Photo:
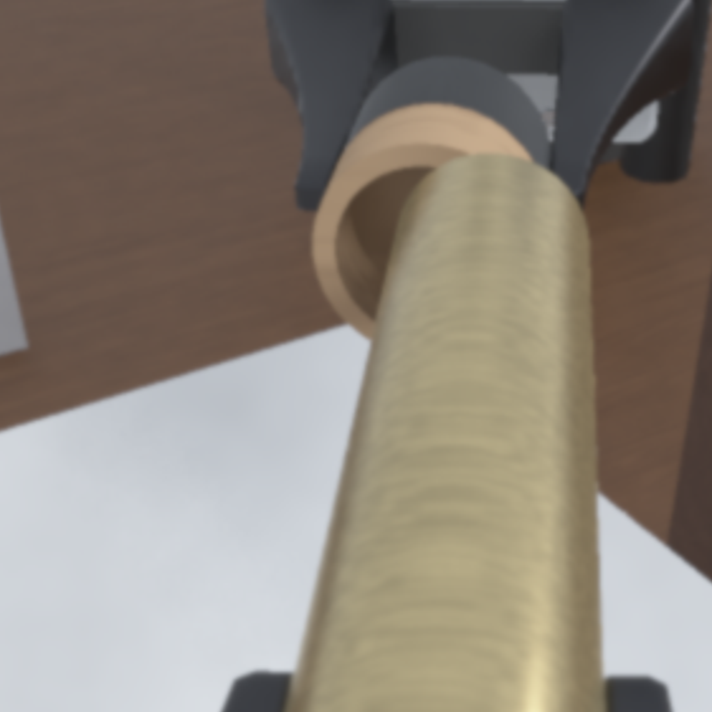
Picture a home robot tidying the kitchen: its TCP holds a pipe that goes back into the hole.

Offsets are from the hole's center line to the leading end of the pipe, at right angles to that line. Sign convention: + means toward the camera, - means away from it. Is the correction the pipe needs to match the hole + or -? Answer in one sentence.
The correction is -.
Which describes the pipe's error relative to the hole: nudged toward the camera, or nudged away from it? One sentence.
It's nudged toward the camera.
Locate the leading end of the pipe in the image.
[492, 247]
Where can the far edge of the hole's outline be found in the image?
[413, 339]
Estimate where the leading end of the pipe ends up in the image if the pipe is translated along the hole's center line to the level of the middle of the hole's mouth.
[494, 233]
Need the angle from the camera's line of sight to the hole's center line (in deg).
25.8
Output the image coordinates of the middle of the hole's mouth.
[428, 257]
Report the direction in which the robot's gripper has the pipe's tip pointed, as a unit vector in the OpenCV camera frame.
[0.02, -0.64, 0.77]
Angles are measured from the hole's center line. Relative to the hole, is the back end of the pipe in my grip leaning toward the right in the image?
Yes
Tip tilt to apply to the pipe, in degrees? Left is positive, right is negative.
-1.5°
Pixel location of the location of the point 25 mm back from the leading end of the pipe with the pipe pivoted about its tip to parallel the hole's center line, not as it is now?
[481, 317]
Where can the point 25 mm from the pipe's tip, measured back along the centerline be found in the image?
[485, 318]
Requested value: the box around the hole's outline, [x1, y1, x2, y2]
[334, 166, 520, 341]
